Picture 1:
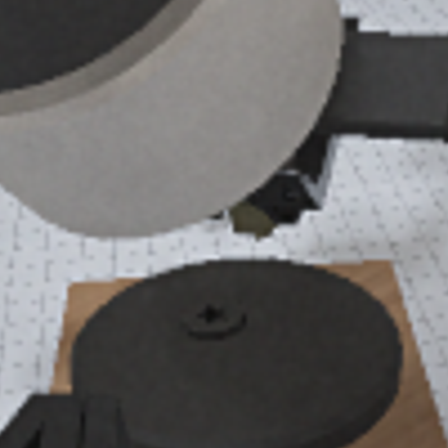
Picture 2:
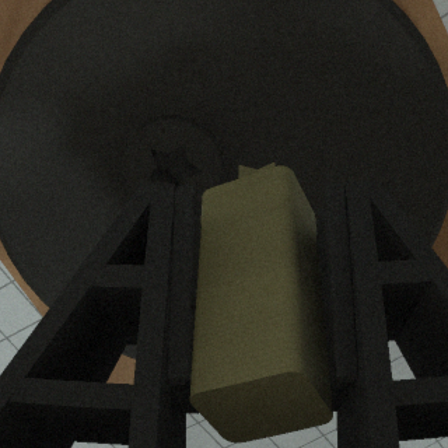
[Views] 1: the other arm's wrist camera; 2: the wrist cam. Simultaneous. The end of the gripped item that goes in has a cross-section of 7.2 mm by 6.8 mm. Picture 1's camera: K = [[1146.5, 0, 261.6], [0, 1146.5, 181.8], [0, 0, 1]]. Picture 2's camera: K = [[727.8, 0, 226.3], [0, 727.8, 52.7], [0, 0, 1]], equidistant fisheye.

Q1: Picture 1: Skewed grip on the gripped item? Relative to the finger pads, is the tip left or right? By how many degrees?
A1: Unclear from this view: somewhere between 6° left and 33° right. A closer look or another angle would help.
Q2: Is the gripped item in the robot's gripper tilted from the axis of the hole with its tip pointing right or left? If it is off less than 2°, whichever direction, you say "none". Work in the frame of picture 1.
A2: right
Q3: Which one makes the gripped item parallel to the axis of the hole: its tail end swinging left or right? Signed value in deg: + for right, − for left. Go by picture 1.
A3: +11
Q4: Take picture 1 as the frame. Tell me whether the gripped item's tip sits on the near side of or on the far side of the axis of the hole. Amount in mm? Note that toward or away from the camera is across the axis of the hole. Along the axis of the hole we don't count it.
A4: far side, 0.8 mm
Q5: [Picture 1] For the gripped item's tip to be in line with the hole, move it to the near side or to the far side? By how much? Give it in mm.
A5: near side, 0.8 mm
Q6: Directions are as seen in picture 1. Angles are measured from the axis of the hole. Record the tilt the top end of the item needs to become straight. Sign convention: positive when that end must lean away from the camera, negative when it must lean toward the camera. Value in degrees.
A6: 12°
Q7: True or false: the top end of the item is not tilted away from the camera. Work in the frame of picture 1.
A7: True
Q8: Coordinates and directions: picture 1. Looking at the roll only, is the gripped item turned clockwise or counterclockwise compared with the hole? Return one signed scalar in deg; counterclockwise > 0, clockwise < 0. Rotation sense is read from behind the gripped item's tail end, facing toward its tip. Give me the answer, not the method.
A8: -4
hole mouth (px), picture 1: (212, 314)
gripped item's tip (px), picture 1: (262, 232)
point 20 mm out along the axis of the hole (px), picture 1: (207, 244)
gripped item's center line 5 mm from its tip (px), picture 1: (257, 217)
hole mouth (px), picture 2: (172, 168)
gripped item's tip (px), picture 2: (258, 181)
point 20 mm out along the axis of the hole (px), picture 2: (170, 226)
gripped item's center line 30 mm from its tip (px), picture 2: (262, 378)
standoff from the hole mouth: 21.7 mm
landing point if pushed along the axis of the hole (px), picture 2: (245, 124)
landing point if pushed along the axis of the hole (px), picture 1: (266, 308)
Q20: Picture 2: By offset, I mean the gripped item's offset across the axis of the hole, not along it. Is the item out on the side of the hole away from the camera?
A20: No
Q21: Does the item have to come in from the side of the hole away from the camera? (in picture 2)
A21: No
